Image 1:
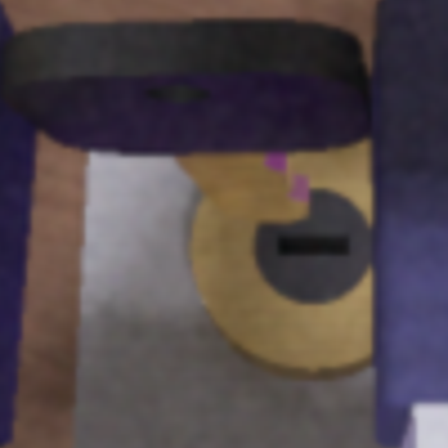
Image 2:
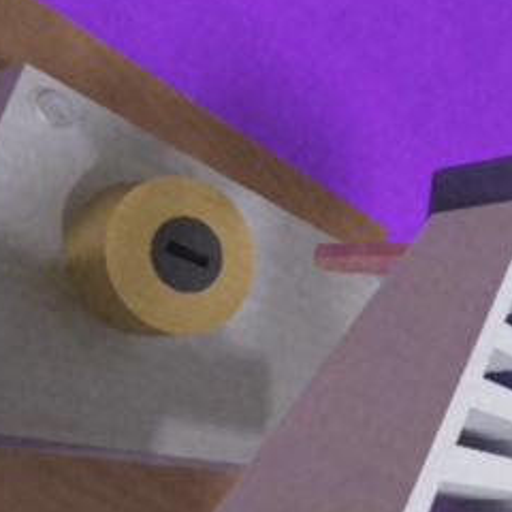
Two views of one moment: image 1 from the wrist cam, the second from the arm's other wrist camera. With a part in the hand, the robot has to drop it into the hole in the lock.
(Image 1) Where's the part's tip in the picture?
x=275, y=210
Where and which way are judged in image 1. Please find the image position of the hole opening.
x=313, y=245
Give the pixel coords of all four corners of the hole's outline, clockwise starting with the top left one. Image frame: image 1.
x=277, y=235, x=350, y=235, x=350, y=255, x=276, y=255
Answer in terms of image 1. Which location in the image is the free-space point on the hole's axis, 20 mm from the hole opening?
x=311, y=200
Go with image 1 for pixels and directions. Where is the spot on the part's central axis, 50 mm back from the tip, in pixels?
x=181, y=71
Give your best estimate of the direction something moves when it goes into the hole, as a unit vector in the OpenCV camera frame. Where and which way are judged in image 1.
[0.00, 0.33, 0.94]
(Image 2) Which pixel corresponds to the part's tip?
x=322, y=260
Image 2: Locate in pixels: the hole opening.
x=188, y=254
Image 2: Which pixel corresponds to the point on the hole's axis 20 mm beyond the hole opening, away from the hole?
x=272, y=246
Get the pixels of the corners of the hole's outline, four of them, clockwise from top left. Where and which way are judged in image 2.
x=168, y=239, x=210, y=257, x=206, y=269, x=164, y=251
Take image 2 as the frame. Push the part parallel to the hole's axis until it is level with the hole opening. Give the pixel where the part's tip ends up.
x=163, y=275
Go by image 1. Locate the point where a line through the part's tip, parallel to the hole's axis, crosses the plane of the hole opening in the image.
x=285, y=289
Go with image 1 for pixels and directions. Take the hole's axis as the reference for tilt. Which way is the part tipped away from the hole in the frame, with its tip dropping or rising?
rising
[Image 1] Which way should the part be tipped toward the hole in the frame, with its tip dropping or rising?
dropping
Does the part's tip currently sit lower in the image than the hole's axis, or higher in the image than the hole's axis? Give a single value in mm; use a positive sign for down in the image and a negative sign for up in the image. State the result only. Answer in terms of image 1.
5.4
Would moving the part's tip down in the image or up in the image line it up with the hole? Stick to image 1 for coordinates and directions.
up
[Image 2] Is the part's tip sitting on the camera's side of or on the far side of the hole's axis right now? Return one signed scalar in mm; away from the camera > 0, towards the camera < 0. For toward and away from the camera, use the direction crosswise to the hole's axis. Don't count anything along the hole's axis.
-5.3
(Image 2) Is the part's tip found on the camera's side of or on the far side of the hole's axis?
camera's side
